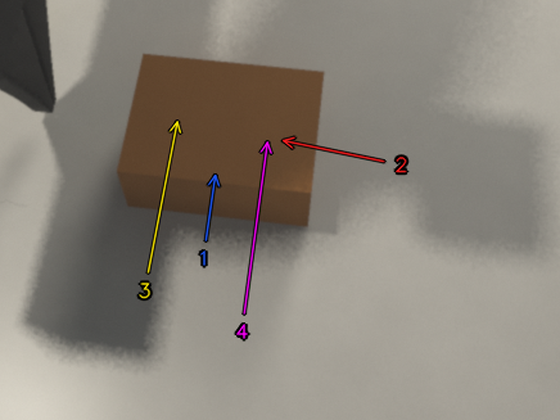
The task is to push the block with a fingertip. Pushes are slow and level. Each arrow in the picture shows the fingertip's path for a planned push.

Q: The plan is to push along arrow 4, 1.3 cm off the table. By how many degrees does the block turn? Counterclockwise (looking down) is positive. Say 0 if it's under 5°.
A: 34
